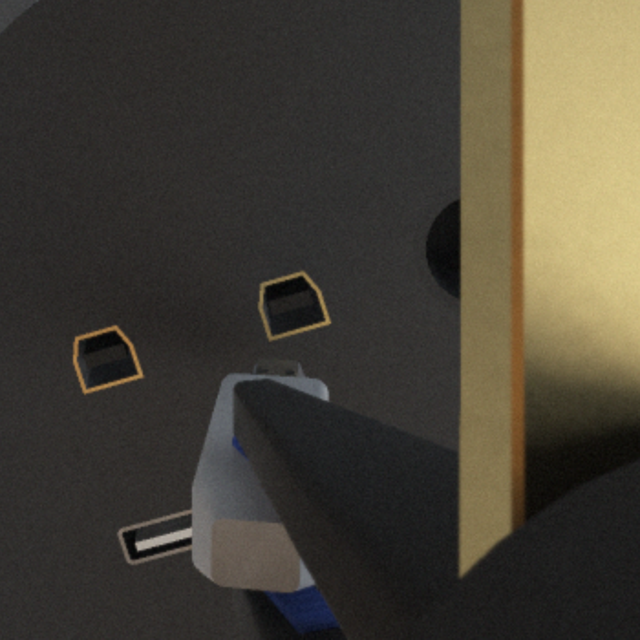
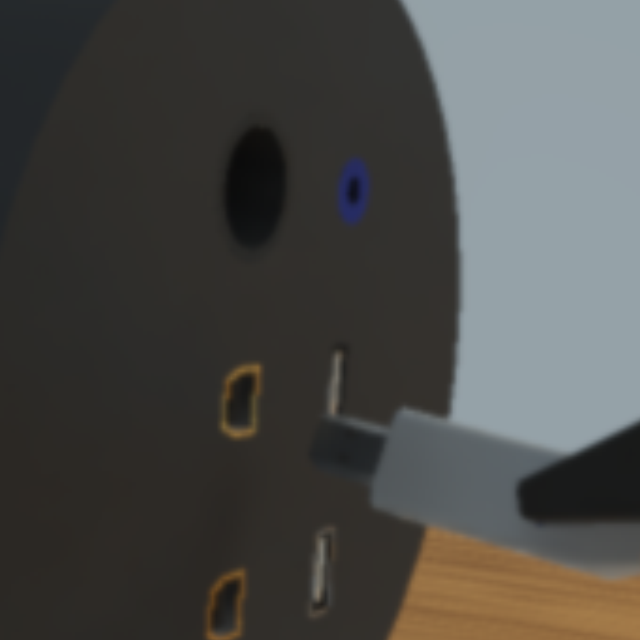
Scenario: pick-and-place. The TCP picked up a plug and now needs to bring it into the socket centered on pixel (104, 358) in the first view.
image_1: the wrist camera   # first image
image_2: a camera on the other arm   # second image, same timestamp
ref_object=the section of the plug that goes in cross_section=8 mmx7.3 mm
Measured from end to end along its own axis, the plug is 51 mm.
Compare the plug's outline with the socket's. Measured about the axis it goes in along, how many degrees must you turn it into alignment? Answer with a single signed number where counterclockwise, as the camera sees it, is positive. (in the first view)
+18 degrees

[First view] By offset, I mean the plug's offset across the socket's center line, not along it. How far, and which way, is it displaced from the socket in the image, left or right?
25.2 mm right

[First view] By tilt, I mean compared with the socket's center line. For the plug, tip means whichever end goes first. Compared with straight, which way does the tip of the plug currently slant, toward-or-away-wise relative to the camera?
Away from the camera

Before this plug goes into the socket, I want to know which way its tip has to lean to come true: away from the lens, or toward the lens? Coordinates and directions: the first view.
Toward the lens

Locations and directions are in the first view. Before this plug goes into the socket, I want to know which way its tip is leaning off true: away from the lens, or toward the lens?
Away from the lens

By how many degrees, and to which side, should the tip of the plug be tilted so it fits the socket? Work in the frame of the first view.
6° to the left

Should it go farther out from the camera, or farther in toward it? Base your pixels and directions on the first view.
Farther out from the camera, 1.7 mm.

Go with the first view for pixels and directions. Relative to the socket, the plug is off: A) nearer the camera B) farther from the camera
A

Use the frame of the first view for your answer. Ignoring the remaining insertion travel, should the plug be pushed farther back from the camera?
Yes.
